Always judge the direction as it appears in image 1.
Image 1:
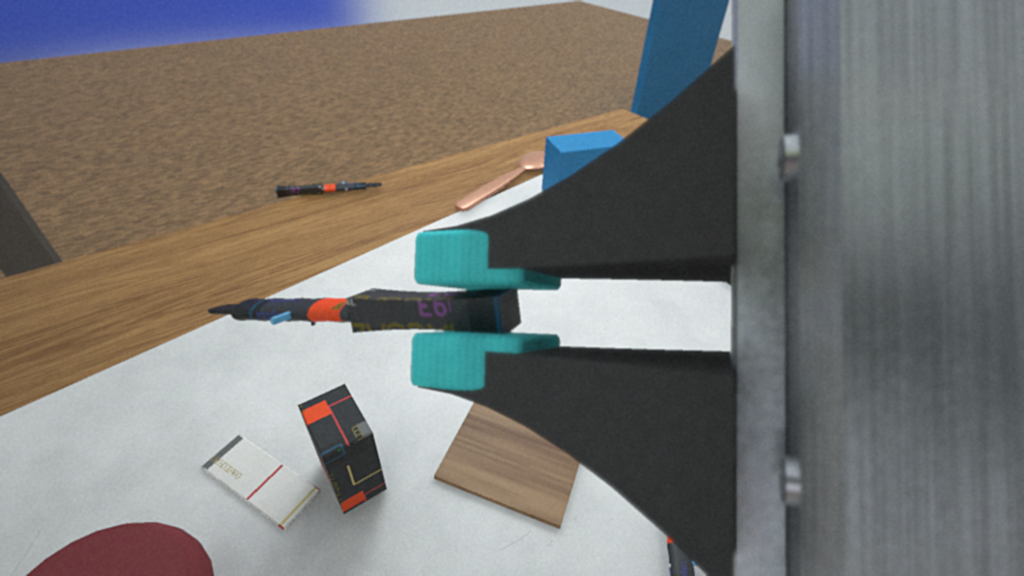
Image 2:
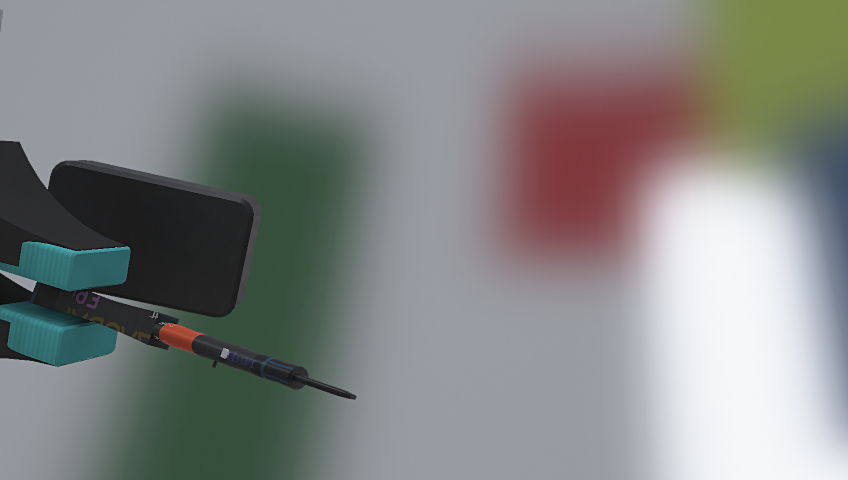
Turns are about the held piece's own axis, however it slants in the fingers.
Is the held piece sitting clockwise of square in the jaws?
No
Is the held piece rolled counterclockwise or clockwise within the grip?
Counterclockwise
